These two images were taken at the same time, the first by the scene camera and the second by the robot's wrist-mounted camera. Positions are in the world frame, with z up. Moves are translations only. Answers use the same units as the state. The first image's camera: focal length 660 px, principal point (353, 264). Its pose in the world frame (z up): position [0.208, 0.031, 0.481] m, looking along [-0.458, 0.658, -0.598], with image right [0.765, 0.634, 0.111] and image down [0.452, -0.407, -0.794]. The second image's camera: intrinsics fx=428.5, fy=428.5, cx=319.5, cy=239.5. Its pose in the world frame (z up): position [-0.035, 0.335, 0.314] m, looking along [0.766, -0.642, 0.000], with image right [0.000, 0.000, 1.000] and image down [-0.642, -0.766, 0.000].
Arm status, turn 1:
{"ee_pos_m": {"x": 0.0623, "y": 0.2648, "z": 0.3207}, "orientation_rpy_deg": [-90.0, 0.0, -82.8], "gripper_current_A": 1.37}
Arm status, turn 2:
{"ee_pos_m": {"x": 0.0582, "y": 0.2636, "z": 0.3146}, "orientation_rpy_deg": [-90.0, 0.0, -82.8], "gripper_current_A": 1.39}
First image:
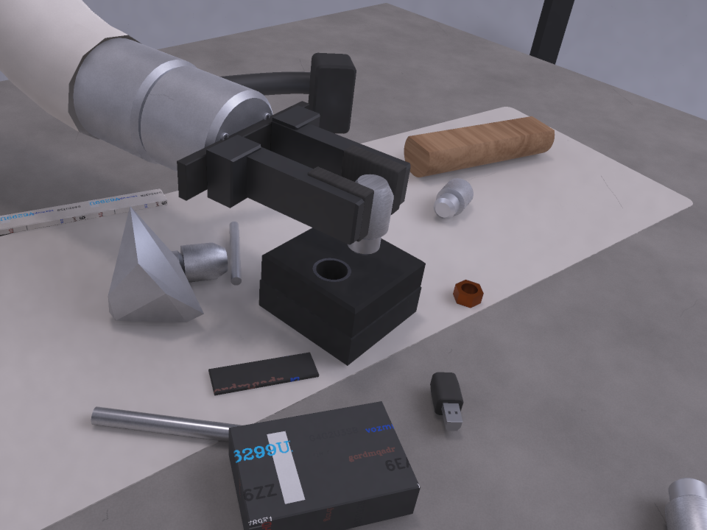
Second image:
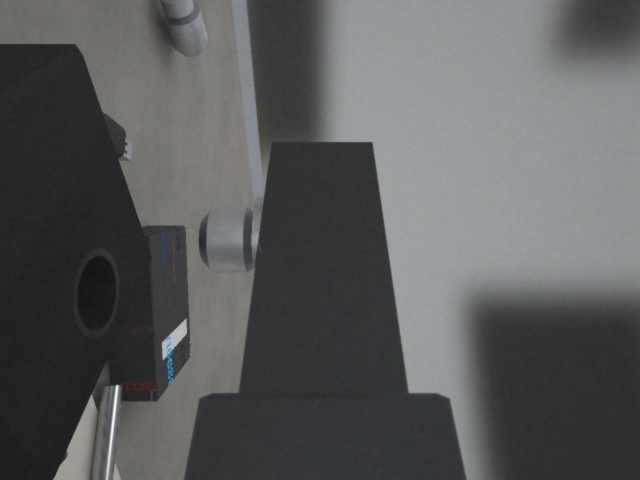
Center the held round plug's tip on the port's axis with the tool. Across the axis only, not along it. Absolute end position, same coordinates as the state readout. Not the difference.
{"x": 0.0418, "y": 0.2611, "z": 0.3146}
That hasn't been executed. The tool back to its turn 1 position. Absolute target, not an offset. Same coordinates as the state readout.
{"x": 0.0623, "y": 0.2648, "z": 0.3207}
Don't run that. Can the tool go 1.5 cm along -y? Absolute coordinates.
{"x": 0.0582, "y": 0.2486, "z": 0.3146}
